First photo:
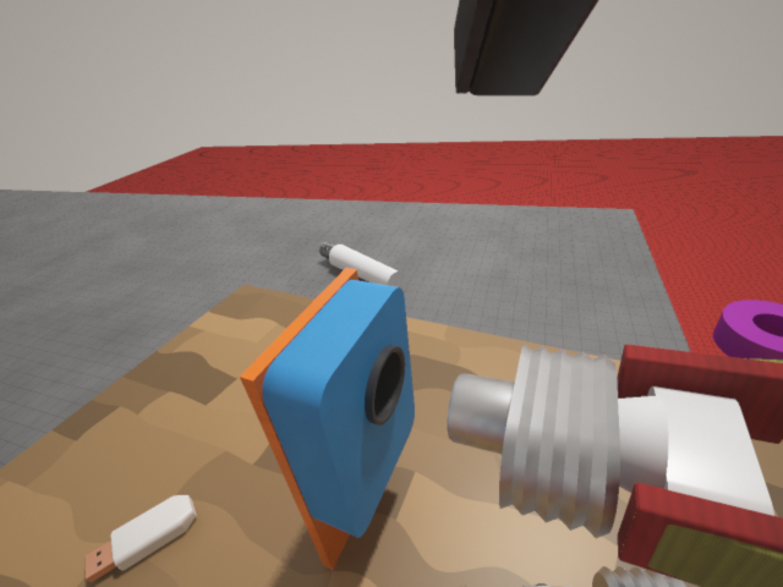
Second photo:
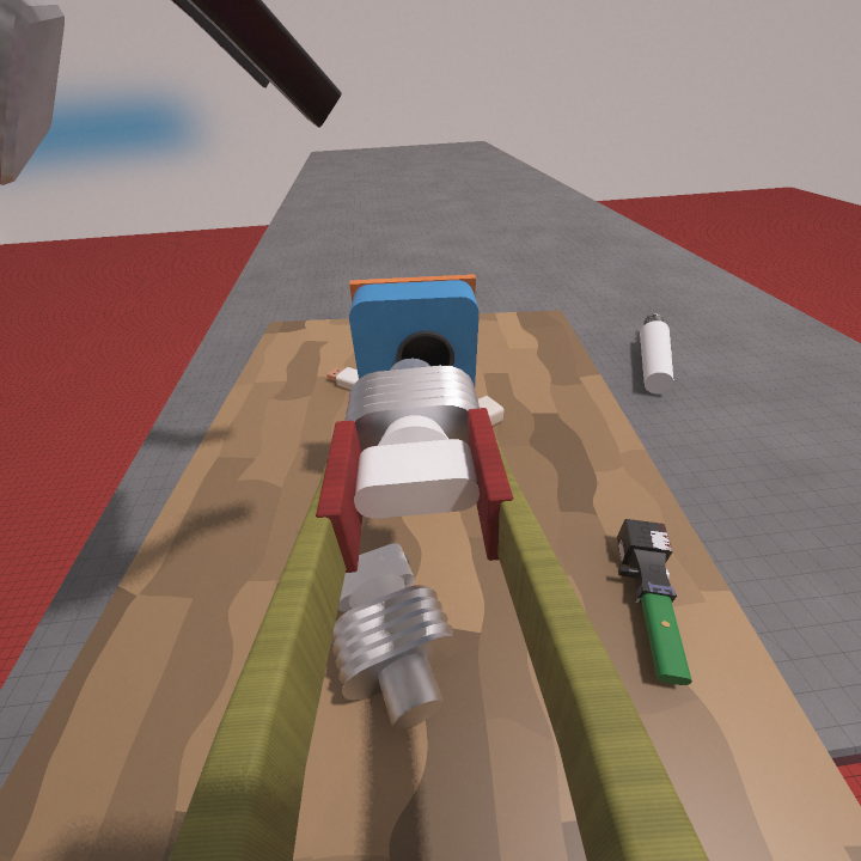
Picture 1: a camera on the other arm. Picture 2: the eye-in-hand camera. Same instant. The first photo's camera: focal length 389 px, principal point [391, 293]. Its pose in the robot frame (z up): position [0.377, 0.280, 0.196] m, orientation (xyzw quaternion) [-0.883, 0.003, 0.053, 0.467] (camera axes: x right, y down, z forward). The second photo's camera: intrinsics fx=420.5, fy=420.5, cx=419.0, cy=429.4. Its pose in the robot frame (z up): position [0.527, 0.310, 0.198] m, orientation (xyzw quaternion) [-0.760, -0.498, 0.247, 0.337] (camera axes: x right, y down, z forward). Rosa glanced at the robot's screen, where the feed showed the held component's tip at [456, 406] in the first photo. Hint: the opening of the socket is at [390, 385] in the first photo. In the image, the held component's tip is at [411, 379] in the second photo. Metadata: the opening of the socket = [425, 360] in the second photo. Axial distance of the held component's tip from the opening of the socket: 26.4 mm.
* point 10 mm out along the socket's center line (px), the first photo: [416, 392]
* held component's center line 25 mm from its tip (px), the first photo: [541, 424]
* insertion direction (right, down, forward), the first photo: [-0.91, -0.15, 0.38]
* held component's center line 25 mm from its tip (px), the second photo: [413, 412]
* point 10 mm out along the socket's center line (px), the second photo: [426, 371]
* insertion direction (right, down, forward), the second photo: [-0.02, -0.65, 0.76]
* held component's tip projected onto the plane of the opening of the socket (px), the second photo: [411, 348]
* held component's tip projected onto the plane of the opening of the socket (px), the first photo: [380, 385]

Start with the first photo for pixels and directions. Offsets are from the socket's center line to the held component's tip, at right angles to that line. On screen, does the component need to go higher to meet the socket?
Yes

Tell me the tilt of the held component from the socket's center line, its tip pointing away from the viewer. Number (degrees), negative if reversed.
+2.4

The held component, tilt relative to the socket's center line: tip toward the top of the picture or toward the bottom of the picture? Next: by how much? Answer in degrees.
down, 3.1 degrees

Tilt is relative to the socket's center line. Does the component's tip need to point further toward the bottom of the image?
No

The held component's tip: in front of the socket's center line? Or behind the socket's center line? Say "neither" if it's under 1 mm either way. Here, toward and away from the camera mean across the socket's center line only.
in front

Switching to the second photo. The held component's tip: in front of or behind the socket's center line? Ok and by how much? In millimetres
in front, 6.7 mm

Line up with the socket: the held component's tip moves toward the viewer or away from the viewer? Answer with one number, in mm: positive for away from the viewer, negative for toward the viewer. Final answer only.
+6.7
